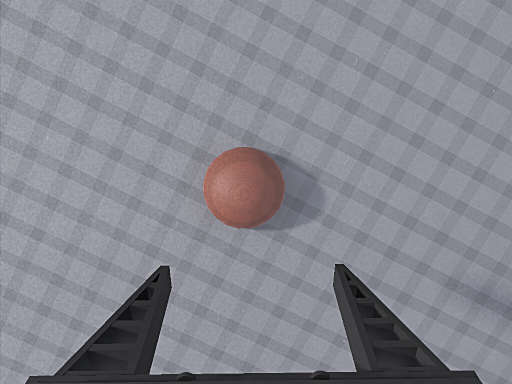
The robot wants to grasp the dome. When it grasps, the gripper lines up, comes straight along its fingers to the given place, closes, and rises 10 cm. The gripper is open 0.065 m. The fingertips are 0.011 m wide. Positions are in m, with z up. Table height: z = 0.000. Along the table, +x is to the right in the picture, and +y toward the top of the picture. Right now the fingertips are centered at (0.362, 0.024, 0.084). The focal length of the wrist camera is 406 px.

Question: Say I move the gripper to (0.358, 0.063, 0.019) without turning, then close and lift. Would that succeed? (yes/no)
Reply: no
